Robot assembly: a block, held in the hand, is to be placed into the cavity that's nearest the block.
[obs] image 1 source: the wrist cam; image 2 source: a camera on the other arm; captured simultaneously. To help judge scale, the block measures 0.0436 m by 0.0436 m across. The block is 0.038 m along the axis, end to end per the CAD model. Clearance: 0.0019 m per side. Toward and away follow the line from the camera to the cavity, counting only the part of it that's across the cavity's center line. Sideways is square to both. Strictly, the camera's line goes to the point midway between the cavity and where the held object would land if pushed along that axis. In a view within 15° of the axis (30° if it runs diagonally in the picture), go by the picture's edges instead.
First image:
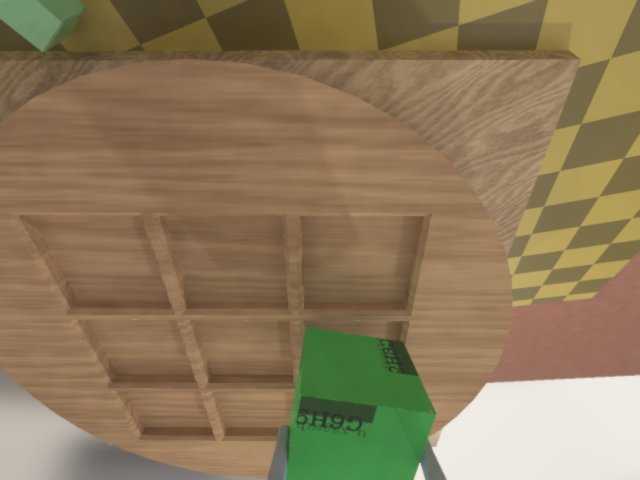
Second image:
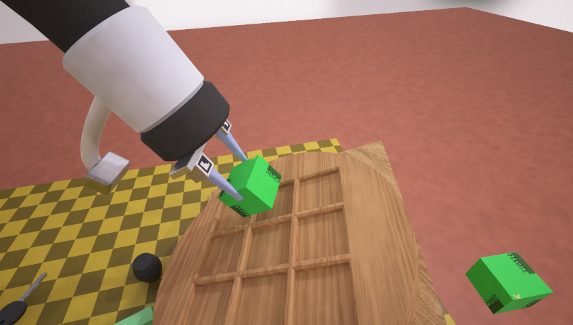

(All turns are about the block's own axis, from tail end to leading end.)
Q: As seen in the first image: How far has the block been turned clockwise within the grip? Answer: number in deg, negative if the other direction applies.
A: 9
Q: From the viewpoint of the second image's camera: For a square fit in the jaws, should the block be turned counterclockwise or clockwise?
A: Counterclockwise
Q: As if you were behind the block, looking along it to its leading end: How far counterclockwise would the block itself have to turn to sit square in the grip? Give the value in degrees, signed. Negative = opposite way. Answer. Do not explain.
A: 9
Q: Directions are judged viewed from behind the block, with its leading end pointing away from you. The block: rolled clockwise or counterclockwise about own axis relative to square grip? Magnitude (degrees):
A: Clockwise, 9°
